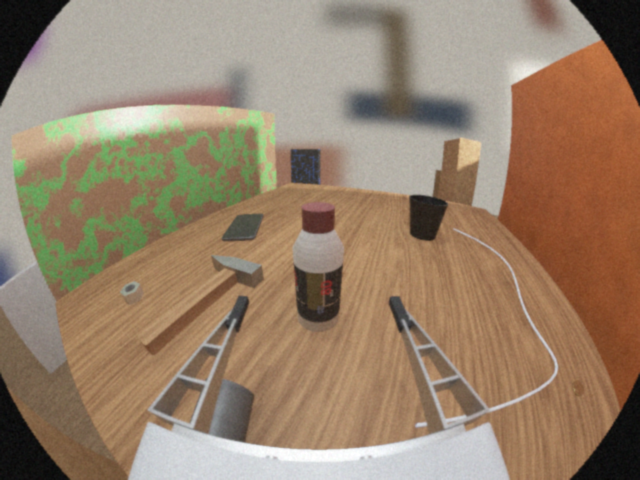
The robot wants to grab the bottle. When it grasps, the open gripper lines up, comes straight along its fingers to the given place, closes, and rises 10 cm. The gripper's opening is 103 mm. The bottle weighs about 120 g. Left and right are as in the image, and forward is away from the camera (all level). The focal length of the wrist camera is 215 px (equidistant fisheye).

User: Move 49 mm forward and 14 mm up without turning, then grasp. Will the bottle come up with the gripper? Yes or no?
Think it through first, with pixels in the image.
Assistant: Open fingertips: (260, 251) and (376, 251)
Their height above the table: 87 mm
Way in: clear.
The fingers overlap it by 16 mm from their tips.
Width at the pads: 43 mm
Once gripped, the pads press on it about 20° from head-on.
Weight: about 120 g
Center of mass: (318, 277)
The pads can hold that.
Answer: Yes
